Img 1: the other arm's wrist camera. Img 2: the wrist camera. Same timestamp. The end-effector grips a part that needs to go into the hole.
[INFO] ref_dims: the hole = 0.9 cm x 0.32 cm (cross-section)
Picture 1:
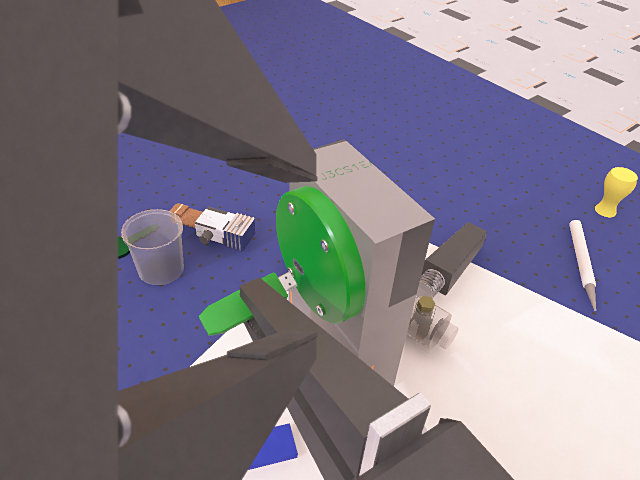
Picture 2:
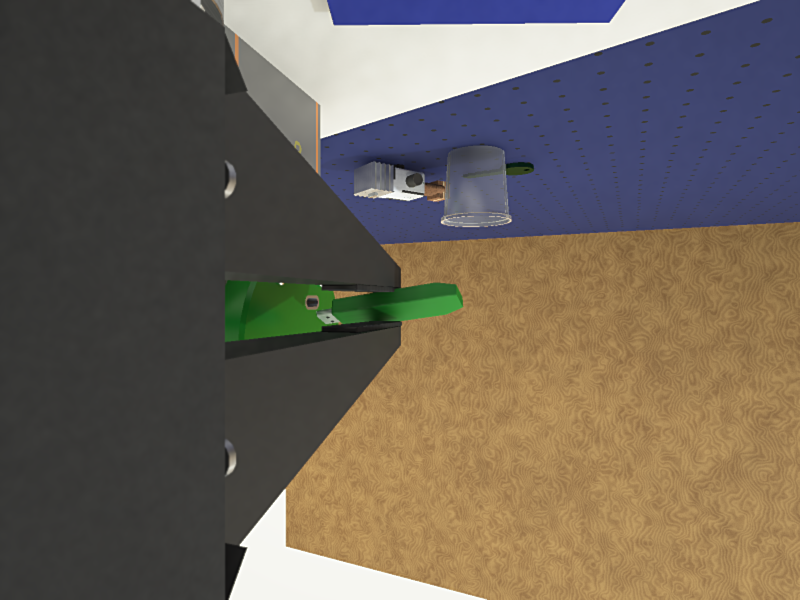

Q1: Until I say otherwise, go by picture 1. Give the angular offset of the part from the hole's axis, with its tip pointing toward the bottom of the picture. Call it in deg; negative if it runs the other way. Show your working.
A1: Tip at [293, 278]
30 mm back along its center line: [239, 307]
If it were straight, that would be at [238, 301]
The difference has a component of 5.7 px toward the bottom of the picture
At about 2.12 px/mm, that's 5.7 / 2.12 = 2.7 mm
Its tail end leans asin(2.7 / 30) = 5° that way, so its tip points toward the top of the picture
Answer: -5

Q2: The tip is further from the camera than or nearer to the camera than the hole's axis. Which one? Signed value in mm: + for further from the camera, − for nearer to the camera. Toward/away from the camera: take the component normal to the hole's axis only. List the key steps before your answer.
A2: Picture 1: tip at [293, 278], hole at [298, 266]
Picture 2: tip at [321, 317], hole at [312, 302]
Let g be the gap along the axis, d the offset away from picture 1's camera, and s the offset downward in picture 1
s ≈ 4.6 mm
In picture 1 it looks 4.4 mm out along the axis: 0.93 g + 0.36 d = 4.4
In picture 2 it looks 5.2 mm across the axis (down is positive): -0.78 d - 0.63 s = 5.2
Solving: g = 8.8 mm, d = -10.4 mm
Answer: -10.4

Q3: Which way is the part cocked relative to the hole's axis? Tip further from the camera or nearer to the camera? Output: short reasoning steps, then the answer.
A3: Tip at [293, 278]
30 mm back along its center line: [239, 307]
If it were straight, that would be at [238, 301]
The difference has a component of 1.9 px further from the camera
At about 0.53 px/mm, that's 1.9 / 0.53 = 3.6 mm
Its tail end leans asin(3.6 / 30) = 7° that way, so its tip points nearer to the camera
Answer: nearer

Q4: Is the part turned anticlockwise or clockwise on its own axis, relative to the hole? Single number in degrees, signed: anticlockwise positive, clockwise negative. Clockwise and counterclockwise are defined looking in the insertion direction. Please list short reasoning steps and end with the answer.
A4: Across its tip, its midline runs from [289, 271] to [297, 285]
Matched to the hole, that would run from [289, 273] to [297, 284]
So it's rolled about 25° clockwise
Answer: -25

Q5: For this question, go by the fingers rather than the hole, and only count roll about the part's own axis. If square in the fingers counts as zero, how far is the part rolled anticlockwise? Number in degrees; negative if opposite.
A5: -25

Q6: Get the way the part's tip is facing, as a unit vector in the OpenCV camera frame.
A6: [0.85, -0.44, 0.29]

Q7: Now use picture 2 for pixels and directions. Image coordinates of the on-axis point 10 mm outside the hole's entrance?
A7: [337, 302]

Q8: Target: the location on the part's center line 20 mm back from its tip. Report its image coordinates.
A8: [375, 309]

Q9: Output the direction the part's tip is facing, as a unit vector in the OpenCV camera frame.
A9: [-0.95, 0.15, 0.28]

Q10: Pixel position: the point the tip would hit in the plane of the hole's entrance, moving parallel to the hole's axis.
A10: [298, 317]

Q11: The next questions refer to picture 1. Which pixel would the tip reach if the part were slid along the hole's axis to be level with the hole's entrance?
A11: [308, 272]

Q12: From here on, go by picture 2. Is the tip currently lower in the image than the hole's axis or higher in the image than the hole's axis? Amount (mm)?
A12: 5.3 mm lower

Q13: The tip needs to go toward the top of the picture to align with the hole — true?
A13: yes
